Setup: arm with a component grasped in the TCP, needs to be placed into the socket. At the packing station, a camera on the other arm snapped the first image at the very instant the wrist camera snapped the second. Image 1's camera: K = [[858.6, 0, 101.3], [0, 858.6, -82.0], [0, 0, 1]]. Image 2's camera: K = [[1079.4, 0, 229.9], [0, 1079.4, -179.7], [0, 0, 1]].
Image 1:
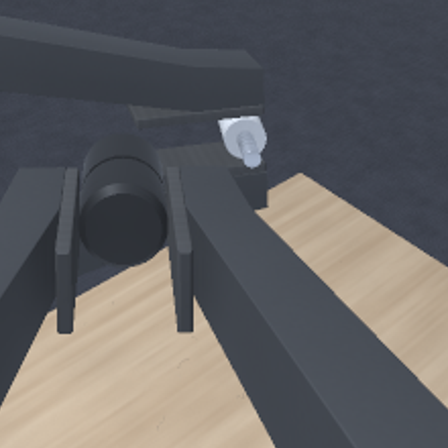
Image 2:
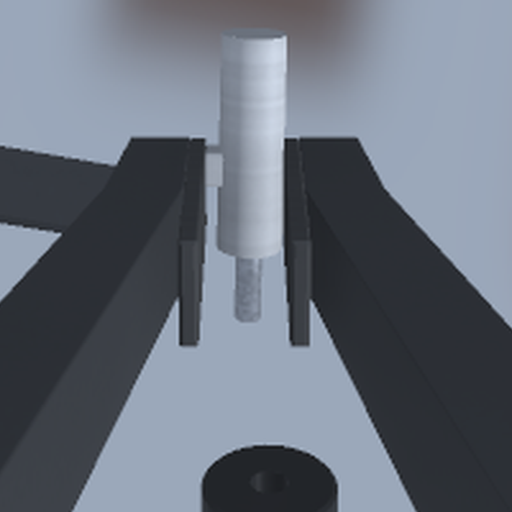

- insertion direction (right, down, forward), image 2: [0.01, 1.00, -0.01]
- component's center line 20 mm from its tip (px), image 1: (239, 120)
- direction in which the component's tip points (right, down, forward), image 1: [-0.02, 0.18, -0.98]
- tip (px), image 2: (247, 317)
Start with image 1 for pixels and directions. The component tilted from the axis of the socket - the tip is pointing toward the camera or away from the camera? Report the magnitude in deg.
away, 1.8°
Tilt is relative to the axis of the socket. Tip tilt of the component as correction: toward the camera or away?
As correction, the tip should be tilted 1.8° toward the camera.
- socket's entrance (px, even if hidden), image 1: (122, 169)
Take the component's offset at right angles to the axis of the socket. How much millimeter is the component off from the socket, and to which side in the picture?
26.7 mm to the right
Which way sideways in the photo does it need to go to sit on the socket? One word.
left
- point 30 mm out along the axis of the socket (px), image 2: (267, 224)
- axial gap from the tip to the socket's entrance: 0.0069 m
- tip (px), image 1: (252, 159)
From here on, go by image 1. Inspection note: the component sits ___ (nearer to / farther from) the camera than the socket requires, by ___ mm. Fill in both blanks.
Farther from, 6.0 mm
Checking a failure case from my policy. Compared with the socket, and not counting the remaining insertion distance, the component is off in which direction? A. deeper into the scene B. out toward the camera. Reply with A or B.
A
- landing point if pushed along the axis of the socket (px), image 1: (257, 174)
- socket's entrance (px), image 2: (269, 481)
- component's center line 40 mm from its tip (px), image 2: (254, 35)
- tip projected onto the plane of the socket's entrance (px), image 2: (247, 365)
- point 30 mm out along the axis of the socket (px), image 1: (121, 114)
